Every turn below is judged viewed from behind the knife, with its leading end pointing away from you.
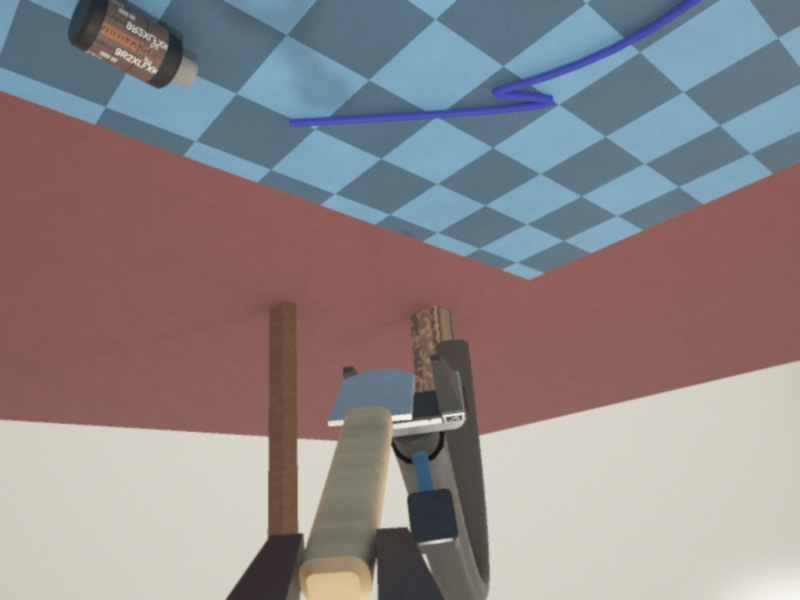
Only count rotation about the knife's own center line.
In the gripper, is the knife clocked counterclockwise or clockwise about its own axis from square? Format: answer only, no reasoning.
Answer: counterclockwise
